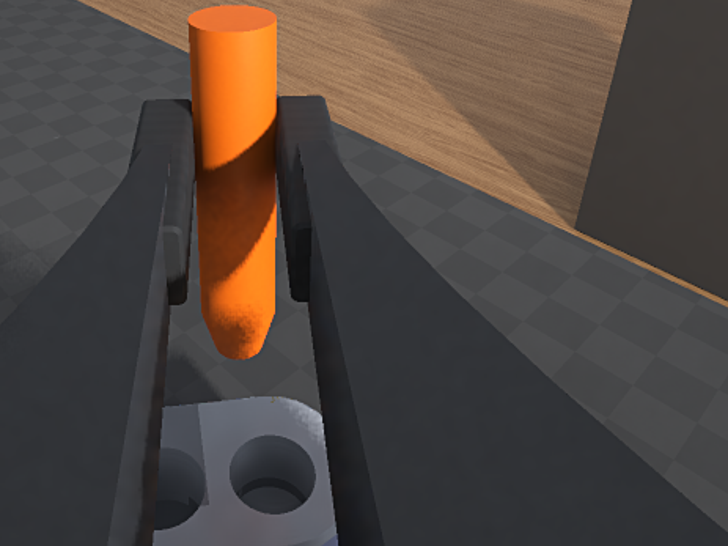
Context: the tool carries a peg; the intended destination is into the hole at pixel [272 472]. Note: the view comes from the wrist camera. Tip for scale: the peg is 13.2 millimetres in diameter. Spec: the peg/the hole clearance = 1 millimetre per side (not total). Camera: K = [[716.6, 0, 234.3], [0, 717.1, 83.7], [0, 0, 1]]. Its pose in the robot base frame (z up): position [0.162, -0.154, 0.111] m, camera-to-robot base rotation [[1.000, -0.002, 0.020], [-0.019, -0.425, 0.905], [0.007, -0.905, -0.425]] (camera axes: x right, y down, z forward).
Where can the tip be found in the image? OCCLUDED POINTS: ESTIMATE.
(238, 342)

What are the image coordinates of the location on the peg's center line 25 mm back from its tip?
(236, 226)

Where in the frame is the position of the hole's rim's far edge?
(272, 435)

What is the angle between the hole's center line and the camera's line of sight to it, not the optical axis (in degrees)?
37

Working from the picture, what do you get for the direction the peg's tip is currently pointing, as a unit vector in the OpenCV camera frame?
[0.02, 0.92, 0.39]

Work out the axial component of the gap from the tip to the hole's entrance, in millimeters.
17.4

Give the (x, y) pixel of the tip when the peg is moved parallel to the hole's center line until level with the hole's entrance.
(237, 410)

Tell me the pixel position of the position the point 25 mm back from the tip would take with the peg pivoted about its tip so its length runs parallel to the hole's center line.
(240, 229)

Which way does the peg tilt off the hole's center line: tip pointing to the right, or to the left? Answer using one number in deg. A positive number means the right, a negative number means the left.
+2

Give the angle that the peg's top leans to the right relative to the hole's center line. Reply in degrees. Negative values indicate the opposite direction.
-2

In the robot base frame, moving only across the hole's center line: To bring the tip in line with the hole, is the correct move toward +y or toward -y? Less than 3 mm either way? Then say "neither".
-y

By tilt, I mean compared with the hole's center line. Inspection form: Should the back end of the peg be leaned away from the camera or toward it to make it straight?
The back end should be leaned 2° toward the camera.

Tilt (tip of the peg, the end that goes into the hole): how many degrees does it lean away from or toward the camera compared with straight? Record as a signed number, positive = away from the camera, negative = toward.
-2°

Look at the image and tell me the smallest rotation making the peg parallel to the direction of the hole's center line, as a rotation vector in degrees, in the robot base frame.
[2, 1, 0]

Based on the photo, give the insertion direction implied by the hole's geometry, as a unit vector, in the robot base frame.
[0.00, 0.00, -1.00]

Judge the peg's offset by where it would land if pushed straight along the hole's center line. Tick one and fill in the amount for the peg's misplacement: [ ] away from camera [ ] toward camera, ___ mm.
Away from camera, 12.8 mm

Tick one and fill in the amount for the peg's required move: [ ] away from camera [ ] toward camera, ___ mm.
Toward camera, 12.8 mm

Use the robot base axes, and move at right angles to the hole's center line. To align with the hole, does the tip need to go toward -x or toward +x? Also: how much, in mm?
5.8 mm +x

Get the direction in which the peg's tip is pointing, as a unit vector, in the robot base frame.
[0.02, -0.04, -1.00]

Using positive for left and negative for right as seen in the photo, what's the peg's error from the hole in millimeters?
+6.7 mm

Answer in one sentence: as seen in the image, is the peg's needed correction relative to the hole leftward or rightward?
Its needed correction is rightward.
